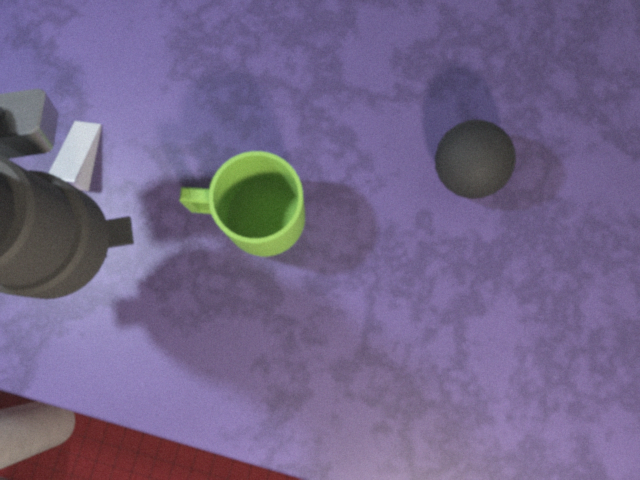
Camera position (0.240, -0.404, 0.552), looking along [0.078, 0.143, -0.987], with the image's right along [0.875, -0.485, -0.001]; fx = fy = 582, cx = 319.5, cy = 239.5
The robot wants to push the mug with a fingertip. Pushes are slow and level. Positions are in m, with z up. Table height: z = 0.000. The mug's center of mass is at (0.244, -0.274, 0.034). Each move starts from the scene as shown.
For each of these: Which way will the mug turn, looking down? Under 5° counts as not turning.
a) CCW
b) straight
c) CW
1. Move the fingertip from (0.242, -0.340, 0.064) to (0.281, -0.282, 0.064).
a
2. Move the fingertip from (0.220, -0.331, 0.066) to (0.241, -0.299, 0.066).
a
